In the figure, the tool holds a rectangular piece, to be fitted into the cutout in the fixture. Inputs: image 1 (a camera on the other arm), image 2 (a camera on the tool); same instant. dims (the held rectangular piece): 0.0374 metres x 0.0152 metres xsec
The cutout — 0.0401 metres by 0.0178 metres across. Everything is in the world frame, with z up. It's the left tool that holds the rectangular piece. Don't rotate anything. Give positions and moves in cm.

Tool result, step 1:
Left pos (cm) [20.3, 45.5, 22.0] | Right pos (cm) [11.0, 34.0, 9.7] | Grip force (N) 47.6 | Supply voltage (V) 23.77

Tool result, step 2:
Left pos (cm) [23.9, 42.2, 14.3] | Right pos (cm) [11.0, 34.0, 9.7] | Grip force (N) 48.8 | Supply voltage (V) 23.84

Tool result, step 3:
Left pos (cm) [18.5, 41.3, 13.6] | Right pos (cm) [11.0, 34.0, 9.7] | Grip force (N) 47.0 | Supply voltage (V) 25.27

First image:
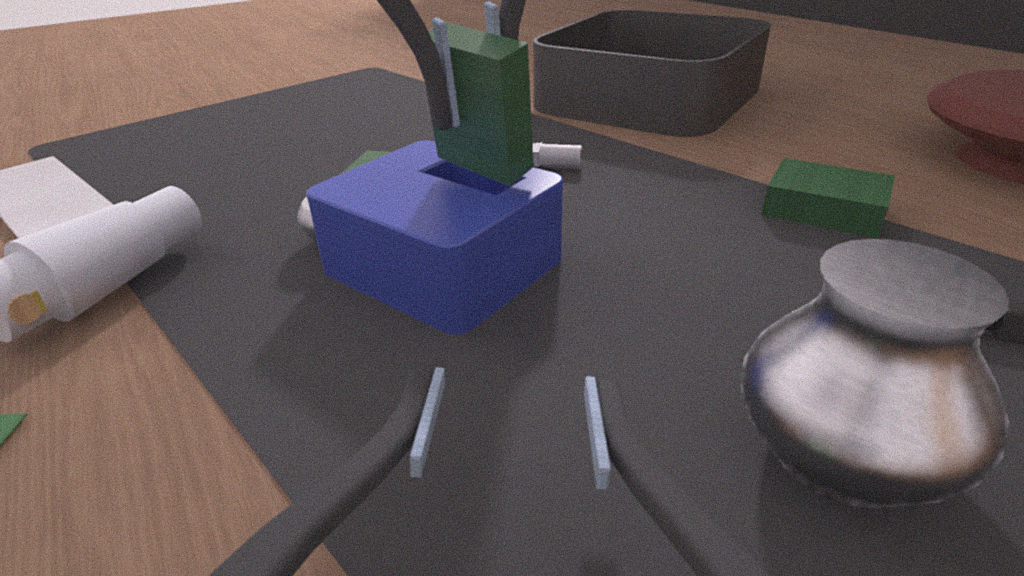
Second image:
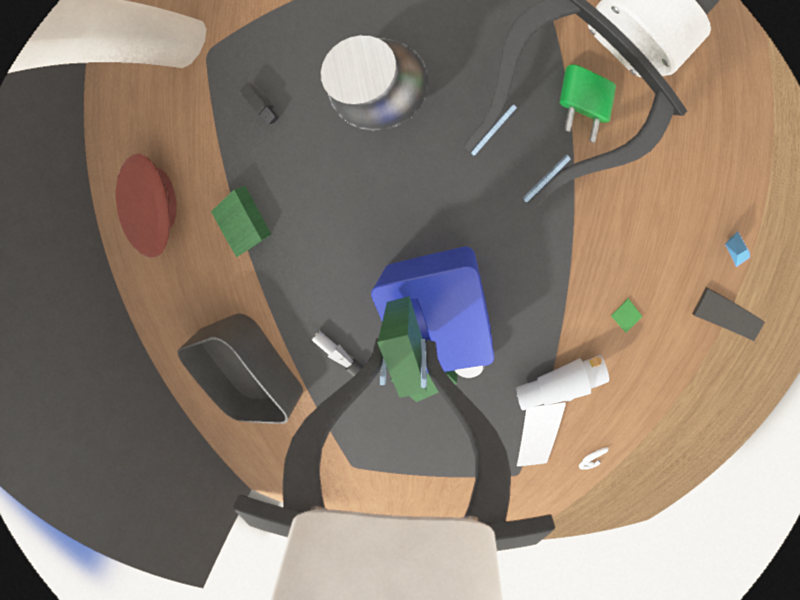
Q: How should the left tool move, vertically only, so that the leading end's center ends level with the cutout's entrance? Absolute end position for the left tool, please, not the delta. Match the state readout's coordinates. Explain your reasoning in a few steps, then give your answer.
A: Now at [18.5, 41.3, 13.6]
Move by [0.0, 0.0, -0.6]
x: 18.5 + 0.0 = 18.5
y: 41.3 + 0.0 = 41.3
z: 13.6 - 0.6 = 13.0
Final answer: [18.5, 41.3, 13.0]
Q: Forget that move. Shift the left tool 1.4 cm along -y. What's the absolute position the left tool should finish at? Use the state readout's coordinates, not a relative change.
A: [18.5, 39.9, 13.6]
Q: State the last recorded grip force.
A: 47.0 N
